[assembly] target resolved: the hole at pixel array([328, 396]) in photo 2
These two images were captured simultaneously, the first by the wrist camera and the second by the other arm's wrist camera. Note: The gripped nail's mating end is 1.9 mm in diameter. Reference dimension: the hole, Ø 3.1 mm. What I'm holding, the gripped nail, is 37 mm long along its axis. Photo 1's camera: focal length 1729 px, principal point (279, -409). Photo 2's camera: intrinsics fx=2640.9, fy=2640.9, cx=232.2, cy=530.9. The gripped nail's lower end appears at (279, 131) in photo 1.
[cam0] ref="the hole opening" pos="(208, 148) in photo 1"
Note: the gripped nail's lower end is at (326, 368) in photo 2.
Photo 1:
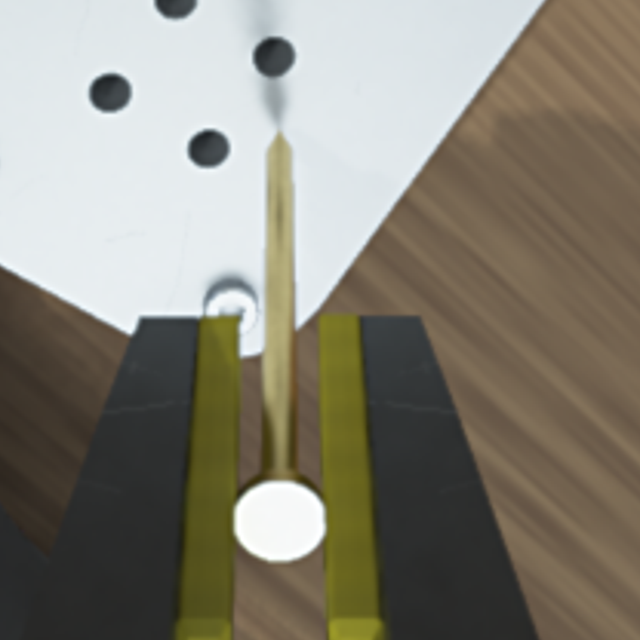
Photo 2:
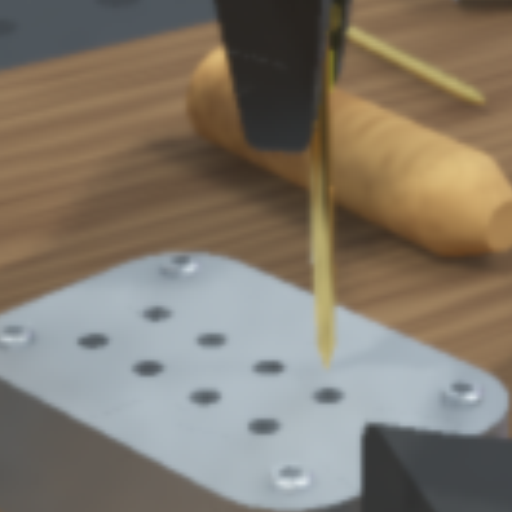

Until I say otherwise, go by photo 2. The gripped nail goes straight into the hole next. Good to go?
Not yet. Tilt the gripped nail's back end 5° further from the camera, pivoting on its tip. Move the gripped nail 0.50 cm nearer to the camera. Then guide it straight in.
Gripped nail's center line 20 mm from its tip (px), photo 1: (279, 310)
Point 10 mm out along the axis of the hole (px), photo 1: (217, 230)
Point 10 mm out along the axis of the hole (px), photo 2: (326, 298)
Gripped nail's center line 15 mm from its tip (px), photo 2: (322, 230)
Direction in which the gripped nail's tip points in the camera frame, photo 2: [0.04, 0.80, 0.60]
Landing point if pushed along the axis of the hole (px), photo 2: (326, 370)
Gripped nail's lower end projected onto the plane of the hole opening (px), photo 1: (279, 130)
